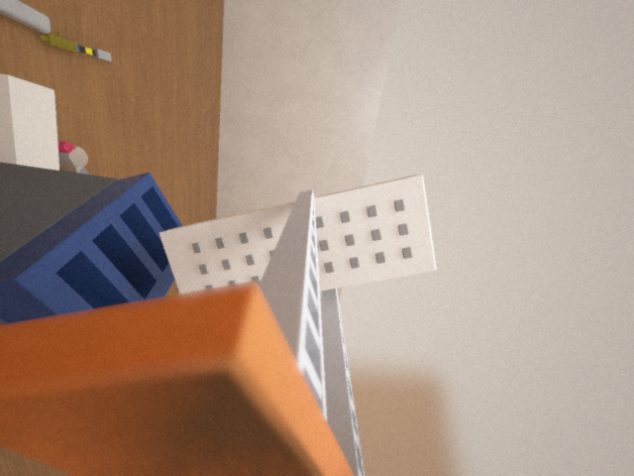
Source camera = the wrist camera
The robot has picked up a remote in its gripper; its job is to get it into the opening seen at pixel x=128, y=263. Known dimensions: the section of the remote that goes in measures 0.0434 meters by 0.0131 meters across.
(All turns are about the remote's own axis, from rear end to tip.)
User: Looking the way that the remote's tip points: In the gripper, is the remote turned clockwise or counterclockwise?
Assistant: Clockwise
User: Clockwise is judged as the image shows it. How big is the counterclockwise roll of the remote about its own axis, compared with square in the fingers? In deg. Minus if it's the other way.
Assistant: -24
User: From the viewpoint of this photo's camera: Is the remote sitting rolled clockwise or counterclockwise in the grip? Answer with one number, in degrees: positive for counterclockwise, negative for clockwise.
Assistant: -24
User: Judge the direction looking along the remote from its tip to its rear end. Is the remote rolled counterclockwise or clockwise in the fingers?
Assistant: Counterclockwise
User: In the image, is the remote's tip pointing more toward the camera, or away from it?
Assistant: Away
